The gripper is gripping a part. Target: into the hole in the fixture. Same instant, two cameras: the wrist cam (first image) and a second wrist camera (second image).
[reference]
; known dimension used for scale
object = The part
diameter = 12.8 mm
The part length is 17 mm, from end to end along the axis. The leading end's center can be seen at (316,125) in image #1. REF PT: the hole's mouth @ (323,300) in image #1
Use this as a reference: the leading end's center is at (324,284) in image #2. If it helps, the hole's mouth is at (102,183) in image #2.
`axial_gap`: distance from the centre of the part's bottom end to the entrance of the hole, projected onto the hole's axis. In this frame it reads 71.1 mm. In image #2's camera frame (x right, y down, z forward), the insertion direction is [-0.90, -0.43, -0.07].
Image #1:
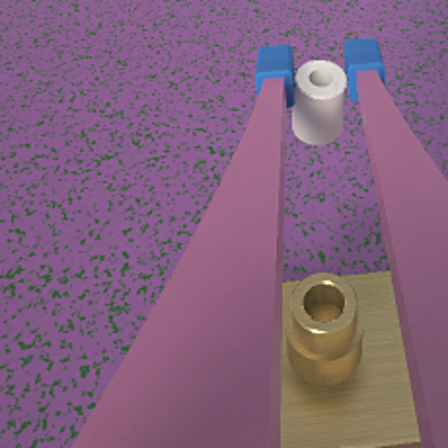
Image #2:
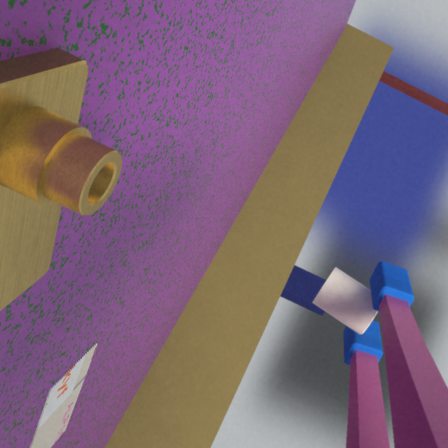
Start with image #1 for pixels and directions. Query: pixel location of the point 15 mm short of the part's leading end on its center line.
(320,84)

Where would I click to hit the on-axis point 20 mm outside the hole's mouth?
(323,258)

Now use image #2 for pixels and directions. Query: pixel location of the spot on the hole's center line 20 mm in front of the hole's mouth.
(165,213)

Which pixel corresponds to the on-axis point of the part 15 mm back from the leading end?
(365,312)

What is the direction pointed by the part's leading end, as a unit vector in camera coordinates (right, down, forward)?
[-0.84, -0.55, 0.06]

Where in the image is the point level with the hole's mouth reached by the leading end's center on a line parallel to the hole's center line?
(103,180)

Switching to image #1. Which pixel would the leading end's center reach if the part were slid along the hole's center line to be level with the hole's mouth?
(320,301)

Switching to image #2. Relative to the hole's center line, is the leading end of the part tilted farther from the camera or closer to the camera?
farther

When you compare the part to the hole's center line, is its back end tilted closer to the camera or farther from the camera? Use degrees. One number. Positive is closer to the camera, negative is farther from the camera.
6

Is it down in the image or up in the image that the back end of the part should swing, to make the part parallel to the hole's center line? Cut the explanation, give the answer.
up

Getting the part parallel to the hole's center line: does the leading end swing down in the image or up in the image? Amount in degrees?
down, 8 deg

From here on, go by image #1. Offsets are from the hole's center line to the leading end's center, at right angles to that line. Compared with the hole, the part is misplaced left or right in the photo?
Left

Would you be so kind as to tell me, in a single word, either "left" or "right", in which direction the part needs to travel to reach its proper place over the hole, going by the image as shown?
right
